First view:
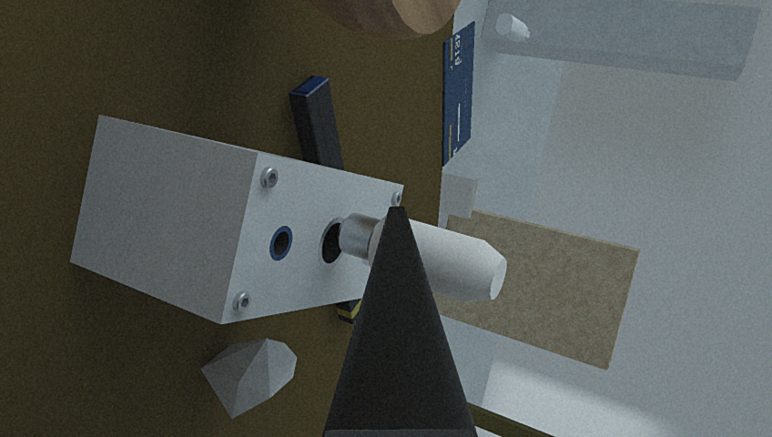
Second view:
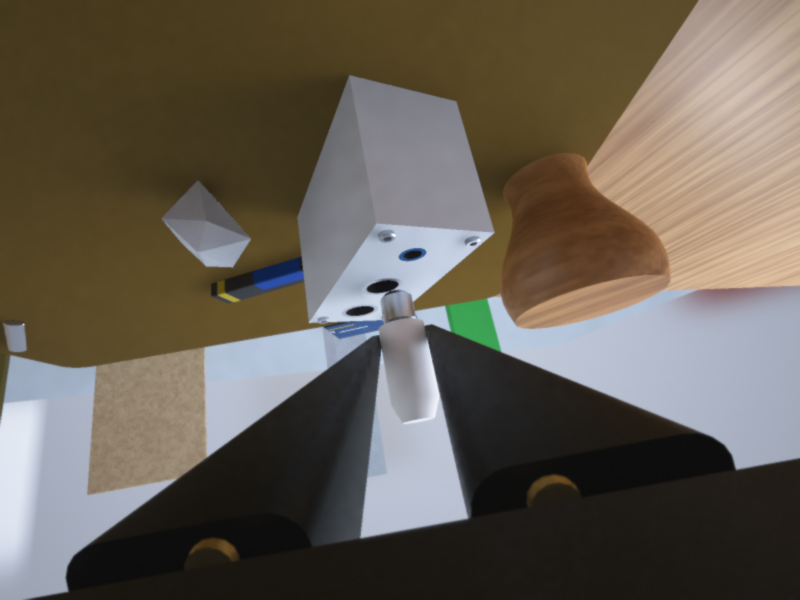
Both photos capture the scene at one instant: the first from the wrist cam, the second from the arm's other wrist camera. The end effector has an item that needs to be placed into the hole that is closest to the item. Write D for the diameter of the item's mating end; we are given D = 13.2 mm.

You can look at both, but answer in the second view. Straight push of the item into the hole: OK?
Not yet. Move the item 4.5 mm left and 1.7 mm to the near side. Then guide it straight in.
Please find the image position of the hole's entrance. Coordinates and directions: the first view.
[333, 243]
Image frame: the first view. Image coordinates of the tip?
[345, 231]
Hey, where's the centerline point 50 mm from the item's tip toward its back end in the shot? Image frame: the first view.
[496, 278]
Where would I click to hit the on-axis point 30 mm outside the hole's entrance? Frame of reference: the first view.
[418, 268]
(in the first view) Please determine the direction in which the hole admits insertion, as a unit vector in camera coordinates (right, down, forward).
[-0.87, -0.24, 0.42]
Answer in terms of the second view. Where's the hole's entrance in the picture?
[382, 286]
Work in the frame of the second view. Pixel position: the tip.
[395, 294]
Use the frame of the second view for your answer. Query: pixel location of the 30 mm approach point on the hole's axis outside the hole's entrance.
[395, 358]
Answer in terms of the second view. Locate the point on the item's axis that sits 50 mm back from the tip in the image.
[418, 418]
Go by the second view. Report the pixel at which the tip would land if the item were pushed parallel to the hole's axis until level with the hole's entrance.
[393, 286]
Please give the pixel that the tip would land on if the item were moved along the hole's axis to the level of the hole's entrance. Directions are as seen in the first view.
[336, 228]
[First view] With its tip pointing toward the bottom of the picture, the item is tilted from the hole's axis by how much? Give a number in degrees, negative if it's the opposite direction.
-1
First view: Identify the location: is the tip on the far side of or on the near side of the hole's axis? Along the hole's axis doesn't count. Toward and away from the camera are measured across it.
Near side
